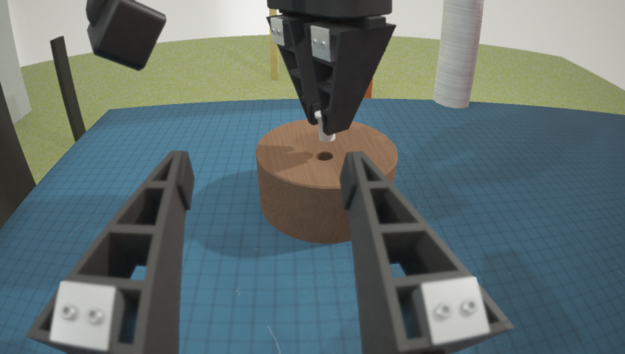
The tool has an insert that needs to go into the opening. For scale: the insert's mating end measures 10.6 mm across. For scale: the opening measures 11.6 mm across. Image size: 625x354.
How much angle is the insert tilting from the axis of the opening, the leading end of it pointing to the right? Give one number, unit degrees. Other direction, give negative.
4
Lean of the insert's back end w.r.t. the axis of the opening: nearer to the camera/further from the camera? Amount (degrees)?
Nearer, 1°
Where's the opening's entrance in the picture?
(323, 155)
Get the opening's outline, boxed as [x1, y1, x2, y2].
[315, 151, 332, 160]
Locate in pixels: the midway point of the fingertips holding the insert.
(328, 125)
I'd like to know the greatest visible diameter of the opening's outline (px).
17 px
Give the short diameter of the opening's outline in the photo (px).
8 px
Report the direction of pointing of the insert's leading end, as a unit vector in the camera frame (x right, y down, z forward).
[0.06, 0.83, 0.55]
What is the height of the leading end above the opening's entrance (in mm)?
11.6 mm
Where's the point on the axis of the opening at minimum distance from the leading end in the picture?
(324, 140)
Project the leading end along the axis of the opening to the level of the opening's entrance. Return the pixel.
(326, 153)
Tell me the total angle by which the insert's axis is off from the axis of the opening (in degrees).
4°
